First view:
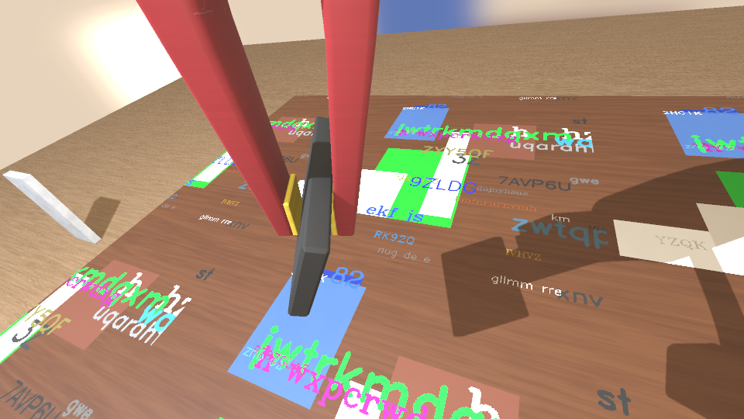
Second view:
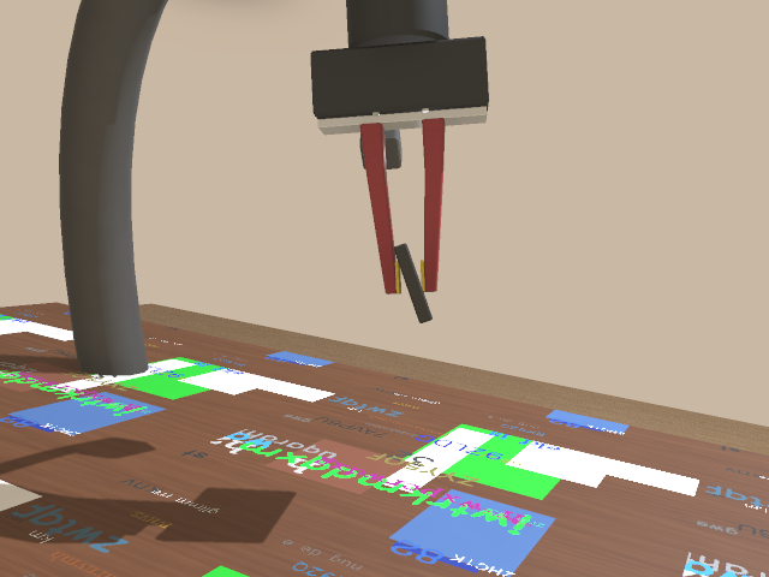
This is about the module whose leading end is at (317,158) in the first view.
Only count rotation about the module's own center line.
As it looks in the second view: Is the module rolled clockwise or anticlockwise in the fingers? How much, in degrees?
anticlockwise, 16.2°
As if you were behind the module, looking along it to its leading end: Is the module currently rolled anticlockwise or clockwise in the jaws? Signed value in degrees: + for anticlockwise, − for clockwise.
-16.2
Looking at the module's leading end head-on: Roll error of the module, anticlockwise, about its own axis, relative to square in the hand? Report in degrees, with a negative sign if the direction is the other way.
+16.2
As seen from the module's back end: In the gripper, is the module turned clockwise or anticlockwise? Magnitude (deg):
clockwise, 16.2°
